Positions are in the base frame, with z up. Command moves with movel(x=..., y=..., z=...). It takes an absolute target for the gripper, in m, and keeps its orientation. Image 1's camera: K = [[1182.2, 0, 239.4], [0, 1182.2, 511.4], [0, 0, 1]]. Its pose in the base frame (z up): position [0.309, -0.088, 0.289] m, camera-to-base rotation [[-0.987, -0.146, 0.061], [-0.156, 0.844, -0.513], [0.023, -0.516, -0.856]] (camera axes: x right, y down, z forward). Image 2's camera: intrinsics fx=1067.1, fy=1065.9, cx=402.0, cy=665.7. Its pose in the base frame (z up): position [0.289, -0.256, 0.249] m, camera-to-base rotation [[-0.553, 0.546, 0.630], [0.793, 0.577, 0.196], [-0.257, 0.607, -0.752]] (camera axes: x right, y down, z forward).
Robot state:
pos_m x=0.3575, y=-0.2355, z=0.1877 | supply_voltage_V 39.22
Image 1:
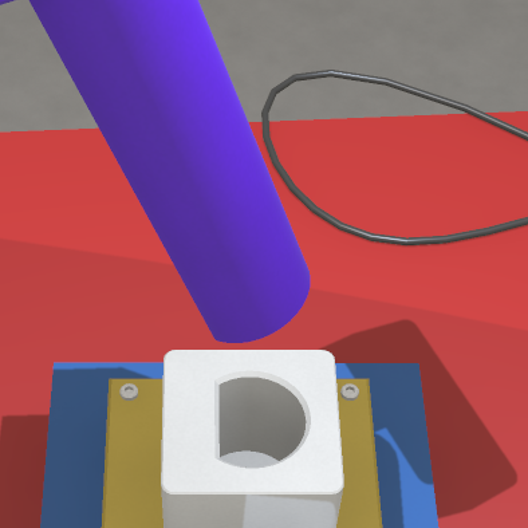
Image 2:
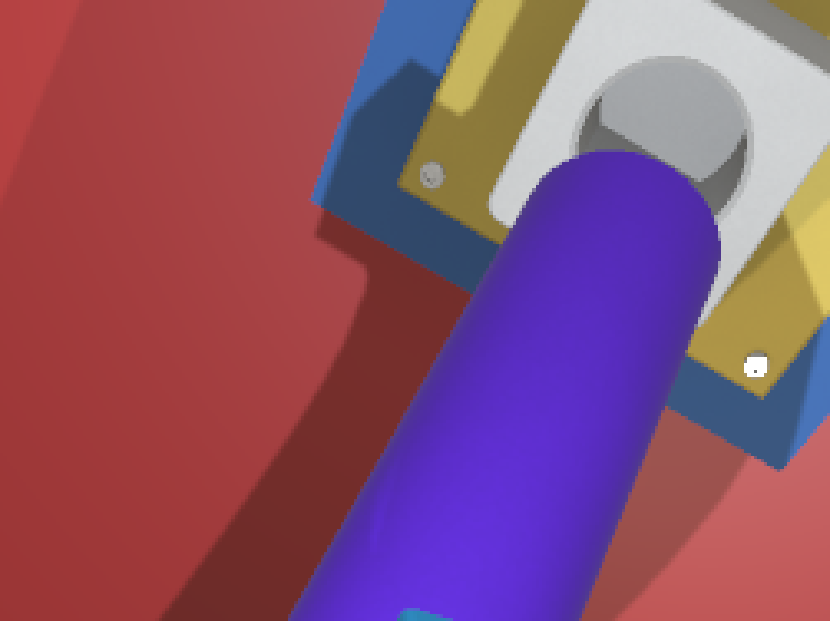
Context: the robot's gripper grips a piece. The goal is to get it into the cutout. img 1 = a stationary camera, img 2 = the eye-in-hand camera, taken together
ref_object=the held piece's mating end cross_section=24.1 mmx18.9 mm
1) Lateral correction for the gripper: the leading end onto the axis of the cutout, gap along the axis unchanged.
movel(x=0.3562, y=-0.2345, z=0.1877)
